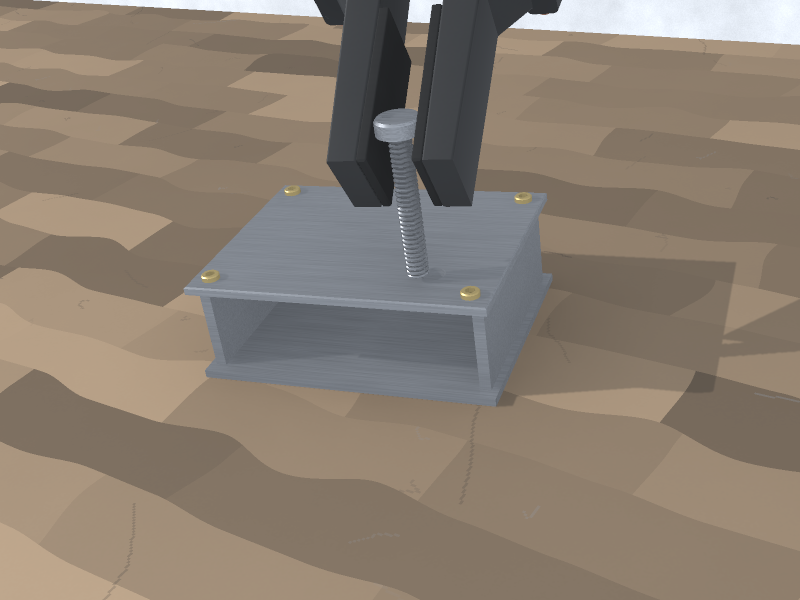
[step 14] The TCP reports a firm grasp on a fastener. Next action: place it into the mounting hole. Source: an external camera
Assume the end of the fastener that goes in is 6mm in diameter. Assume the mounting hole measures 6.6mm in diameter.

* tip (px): (418, 273)
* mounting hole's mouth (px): (433, 273)
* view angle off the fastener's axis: 61°
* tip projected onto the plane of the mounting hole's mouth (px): (419, 279)
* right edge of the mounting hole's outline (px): (445, 272)
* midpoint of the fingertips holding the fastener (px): (400, 184)
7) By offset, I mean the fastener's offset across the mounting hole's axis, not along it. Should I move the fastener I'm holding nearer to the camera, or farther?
I should move it farther.
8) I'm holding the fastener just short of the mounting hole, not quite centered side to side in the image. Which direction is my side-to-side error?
Leftward.
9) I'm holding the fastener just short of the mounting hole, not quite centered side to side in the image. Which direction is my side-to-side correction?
Rightward.
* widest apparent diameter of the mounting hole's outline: 26 px
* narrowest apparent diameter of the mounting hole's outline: 12 px
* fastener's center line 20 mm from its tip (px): (408, 201)
